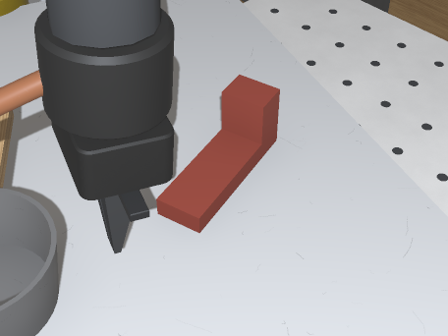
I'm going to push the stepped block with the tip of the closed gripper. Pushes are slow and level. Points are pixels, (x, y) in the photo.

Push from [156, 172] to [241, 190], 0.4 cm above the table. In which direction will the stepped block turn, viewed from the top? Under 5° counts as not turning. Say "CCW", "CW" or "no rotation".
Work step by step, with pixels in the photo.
In the photo, it goes mostly right.
The center of mass is at [231, 147]. Projected to the push's height, it's at [230, 159].
The push's line passes below the center of mass.
Pushing right, below the center of mass, turns it counterclockwise.
Answer: CCW
